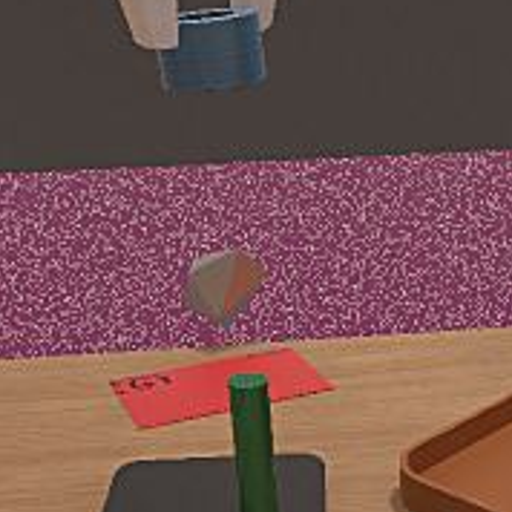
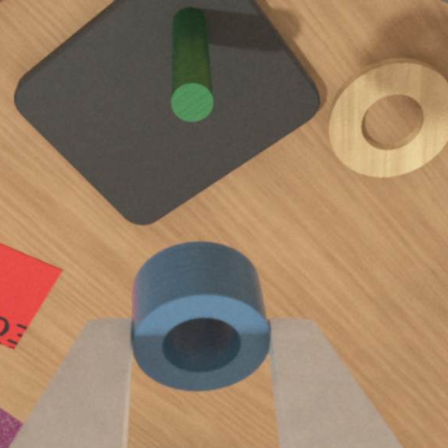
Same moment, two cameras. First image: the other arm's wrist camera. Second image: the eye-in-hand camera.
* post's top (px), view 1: [247, 380]
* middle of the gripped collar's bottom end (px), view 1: [215, 82]
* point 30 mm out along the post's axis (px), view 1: [238, 278]
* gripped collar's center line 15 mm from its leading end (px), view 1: [205, 17]
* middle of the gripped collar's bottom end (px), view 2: [196, 290]
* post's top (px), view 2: [192, 102]
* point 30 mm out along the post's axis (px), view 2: [194, 156]
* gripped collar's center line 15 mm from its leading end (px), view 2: [201, 344]
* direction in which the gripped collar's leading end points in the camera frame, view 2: [-0.05, -0.66, 0.75]
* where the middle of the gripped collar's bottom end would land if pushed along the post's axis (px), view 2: [190, 109]
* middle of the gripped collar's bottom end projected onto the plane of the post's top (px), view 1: [243, 377]
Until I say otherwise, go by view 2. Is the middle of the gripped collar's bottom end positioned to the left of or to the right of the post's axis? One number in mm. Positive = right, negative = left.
-0.5
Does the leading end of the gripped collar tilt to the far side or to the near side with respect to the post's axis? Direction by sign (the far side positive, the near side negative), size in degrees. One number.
-3
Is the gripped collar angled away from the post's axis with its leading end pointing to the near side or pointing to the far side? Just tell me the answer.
near side
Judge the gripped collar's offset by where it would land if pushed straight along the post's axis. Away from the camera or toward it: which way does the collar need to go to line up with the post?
toward
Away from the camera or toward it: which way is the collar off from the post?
away
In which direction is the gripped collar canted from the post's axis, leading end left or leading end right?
left
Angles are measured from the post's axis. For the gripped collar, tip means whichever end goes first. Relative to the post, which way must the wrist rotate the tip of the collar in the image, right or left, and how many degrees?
Right, 3 degrees
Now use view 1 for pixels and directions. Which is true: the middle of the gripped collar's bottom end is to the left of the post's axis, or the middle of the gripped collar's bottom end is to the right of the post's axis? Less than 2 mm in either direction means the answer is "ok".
ok
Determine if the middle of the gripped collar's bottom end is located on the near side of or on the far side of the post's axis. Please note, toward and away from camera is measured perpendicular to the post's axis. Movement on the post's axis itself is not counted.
far side
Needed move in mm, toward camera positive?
1.8 mm
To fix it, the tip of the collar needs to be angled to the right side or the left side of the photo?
It needs to be angled to the left side.
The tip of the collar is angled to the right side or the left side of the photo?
It is angled to the right side.
